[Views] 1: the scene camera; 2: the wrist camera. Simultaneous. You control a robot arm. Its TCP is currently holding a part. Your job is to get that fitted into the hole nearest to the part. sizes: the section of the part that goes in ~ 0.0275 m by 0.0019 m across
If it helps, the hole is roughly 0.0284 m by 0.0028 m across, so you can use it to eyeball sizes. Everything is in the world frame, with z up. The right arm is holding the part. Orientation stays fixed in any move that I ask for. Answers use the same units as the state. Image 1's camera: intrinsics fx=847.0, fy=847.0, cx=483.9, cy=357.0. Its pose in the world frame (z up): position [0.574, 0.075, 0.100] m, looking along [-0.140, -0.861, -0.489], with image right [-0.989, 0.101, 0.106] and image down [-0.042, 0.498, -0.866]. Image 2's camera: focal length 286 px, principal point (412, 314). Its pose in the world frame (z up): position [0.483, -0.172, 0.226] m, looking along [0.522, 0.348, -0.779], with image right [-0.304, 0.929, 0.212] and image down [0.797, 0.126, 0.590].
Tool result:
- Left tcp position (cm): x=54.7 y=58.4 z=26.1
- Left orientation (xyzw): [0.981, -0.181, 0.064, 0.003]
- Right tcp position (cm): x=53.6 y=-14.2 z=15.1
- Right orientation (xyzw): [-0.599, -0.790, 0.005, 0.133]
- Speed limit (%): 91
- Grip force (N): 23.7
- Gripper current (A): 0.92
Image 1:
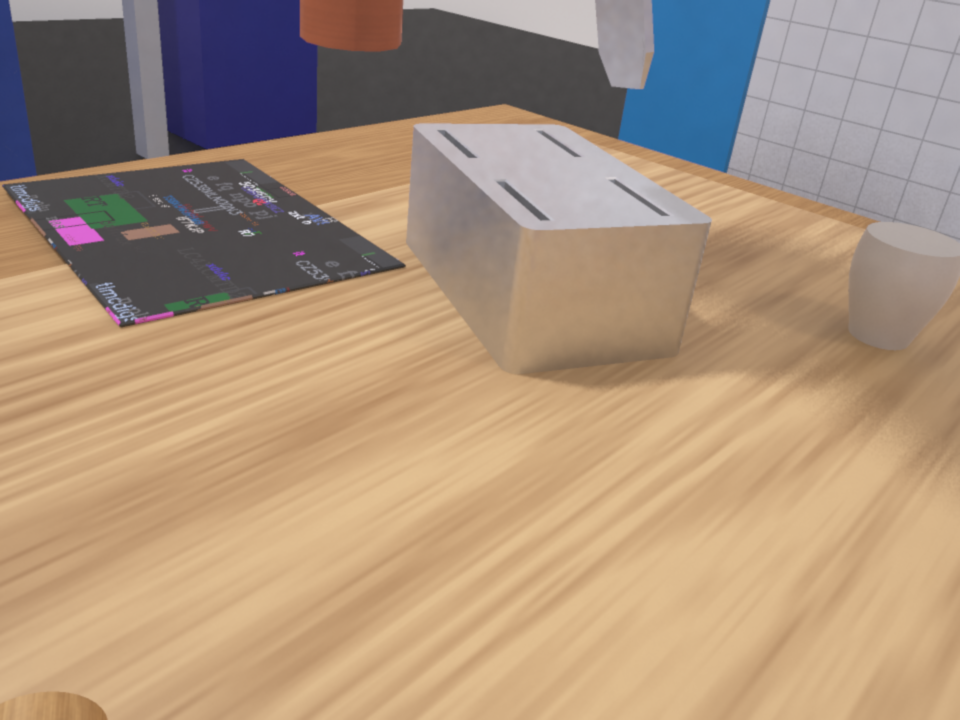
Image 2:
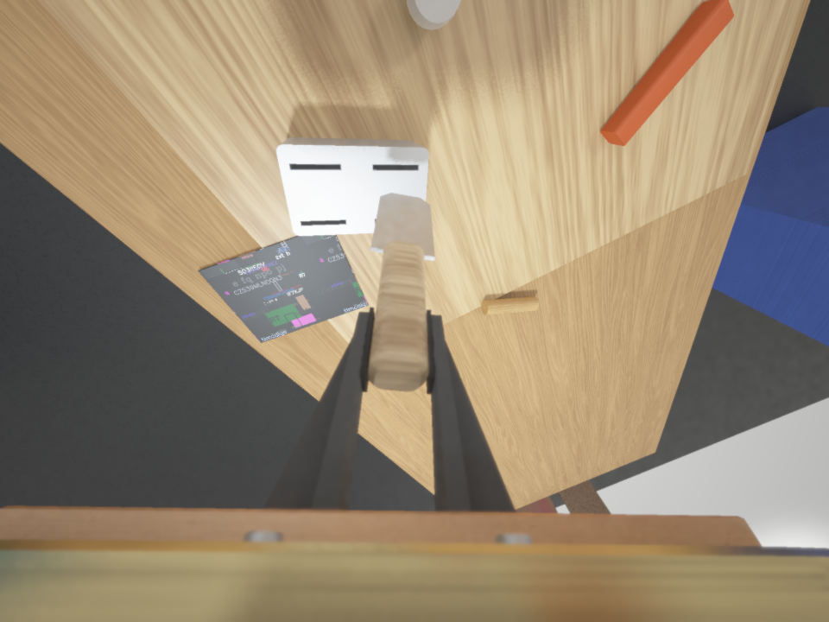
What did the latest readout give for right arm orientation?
[-0.599, -0.790, 0.005, 0.133]

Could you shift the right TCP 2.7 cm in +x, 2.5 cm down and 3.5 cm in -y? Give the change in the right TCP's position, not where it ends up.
x=2.7 y=-3.5 z=-2.5
